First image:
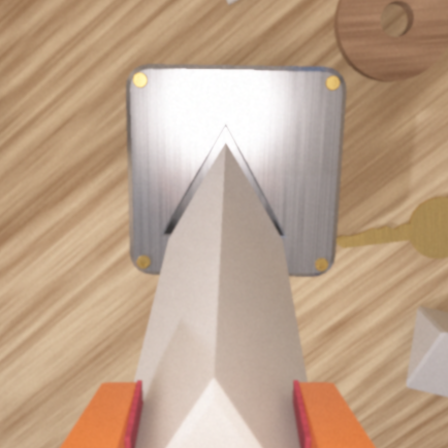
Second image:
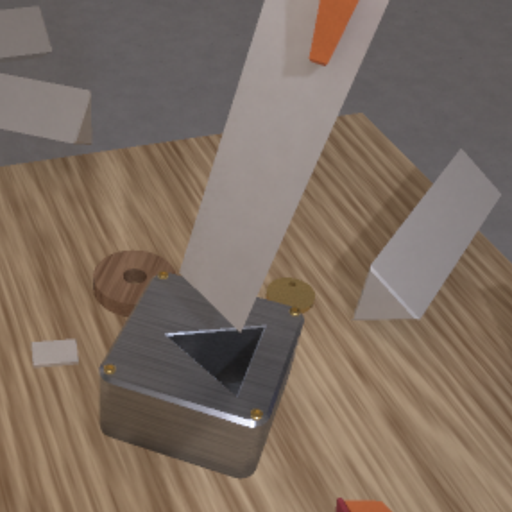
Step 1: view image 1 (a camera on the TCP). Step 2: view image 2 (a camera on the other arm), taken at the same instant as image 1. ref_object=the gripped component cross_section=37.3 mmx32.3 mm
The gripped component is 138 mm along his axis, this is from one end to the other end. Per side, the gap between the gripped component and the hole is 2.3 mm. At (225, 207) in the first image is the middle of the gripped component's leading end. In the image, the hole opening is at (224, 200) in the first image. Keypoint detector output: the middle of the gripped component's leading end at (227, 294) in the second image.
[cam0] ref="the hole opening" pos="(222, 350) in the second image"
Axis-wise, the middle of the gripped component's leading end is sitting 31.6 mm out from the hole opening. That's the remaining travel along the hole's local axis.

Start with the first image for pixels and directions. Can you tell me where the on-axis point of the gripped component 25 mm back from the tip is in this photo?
(224, 234)

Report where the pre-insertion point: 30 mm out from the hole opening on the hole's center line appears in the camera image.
(225, 212)

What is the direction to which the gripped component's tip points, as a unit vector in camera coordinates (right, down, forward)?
[0.02, -0.45, 0.89]

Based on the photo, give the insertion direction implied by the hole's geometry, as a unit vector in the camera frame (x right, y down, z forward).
[0.00, -0.30, 0.95]

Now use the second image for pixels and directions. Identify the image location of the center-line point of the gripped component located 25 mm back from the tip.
(245, 248)

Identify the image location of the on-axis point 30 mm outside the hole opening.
(231, 298)

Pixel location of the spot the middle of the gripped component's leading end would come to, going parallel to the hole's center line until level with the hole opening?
(218, 349)

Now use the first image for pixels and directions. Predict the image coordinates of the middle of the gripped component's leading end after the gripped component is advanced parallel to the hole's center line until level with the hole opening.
(224, 194)

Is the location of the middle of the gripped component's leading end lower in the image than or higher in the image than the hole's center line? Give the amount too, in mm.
2.0 mm higher

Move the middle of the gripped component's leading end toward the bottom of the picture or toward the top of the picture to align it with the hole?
Down

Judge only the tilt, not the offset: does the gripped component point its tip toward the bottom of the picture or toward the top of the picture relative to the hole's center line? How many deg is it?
10 deg up

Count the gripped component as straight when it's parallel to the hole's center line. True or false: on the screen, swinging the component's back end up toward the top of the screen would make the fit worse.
False

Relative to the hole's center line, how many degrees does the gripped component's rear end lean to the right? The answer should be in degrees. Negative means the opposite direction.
-1
